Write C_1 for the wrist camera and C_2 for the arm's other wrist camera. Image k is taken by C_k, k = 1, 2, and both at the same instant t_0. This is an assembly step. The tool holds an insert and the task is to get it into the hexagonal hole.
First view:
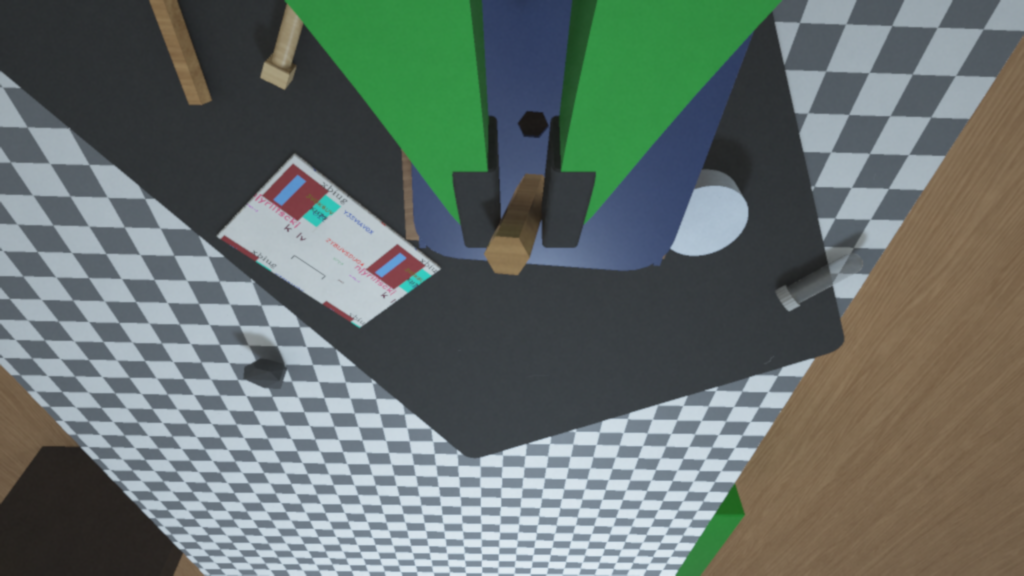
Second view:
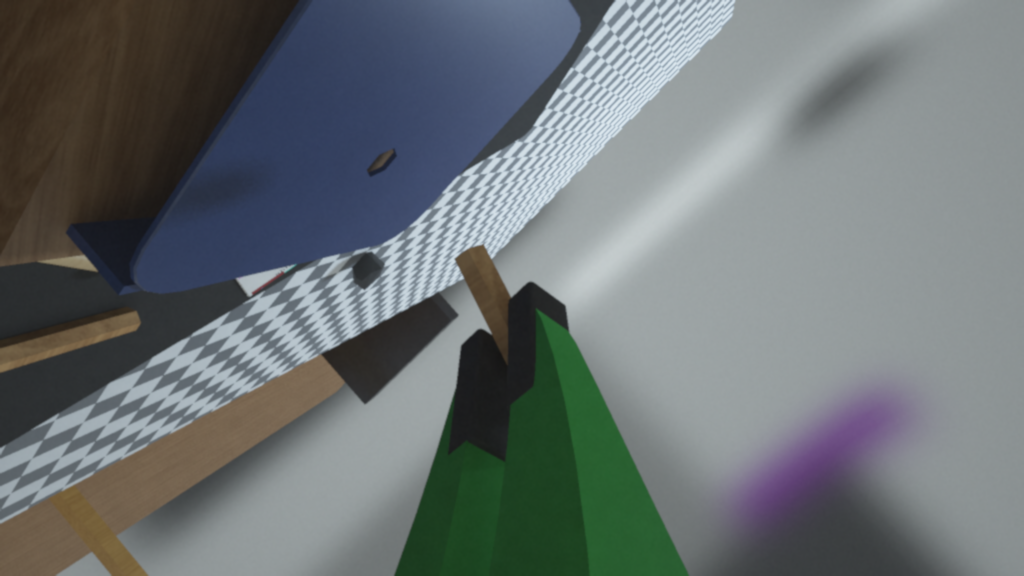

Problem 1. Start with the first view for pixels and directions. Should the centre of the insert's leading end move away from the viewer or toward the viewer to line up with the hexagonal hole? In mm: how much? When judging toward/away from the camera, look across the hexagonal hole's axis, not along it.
toward, 4 mm
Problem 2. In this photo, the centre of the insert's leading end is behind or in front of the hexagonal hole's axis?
behind
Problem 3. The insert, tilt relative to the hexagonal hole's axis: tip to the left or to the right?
right
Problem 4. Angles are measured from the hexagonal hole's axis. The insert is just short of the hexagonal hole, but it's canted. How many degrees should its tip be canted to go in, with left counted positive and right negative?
+8°
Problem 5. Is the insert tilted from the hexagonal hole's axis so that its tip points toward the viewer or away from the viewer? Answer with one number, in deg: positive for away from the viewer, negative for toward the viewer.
15
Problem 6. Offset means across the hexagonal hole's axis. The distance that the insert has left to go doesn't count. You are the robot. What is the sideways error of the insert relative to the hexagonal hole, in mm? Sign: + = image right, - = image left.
-1 mm
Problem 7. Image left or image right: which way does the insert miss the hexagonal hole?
Image left
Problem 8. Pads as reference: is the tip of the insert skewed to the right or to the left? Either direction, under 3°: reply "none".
right
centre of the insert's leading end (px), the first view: (533, 188)
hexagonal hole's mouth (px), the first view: (533, 124)
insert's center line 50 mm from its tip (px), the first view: (509, 250)
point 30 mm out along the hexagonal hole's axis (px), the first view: (535, 165)
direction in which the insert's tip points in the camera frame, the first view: [0.16, -0.46, 0.87]
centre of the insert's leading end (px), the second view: (470, 253)
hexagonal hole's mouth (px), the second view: (382, 162)
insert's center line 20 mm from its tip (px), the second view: (499, 312)
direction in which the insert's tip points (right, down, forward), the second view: [-0.45, -0.87, 0.21]
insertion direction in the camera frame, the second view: [-0.67, -0.74, 0.05]
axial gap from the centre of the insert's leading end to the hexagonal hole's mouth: 37 mm
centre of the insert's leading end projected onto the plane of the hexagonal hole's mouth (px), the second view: (389, 163)
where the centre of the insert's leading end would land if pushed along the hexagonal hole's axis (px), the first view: (530, 135)
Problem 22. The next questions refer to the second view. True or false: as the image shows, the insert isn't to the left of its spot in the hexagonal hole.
True
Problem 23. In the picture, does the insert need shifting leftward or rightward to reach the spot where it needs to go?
It needs shifting leftward.
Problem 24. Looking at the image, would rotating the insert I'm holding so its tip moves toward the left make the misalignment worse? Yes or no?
No
